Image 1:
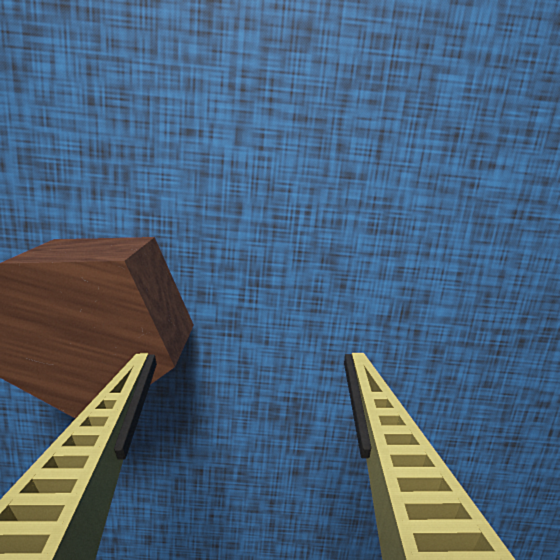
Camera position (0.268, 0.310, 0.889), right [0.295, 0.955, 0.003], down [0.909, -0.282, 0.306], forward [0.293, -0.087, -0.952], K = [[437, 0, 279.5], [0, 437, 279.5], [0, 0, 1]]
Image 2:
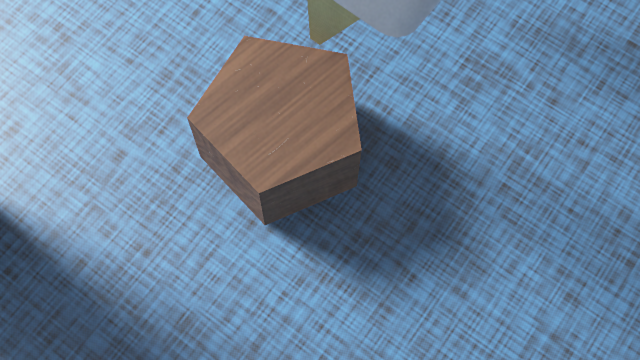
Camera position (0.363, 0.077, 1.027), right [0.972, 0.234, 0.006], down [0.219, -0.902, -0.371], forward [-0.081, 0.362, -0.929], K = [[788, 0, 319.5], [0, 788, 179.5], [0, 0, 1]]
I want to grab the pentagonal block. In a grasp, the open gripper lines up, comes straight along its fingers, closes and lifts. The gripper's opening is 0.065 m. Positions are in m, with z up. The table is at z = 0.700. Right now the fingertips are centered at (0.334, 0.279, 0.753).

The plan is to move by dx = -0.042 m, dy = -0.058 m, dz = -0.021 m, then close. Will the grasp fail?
No.
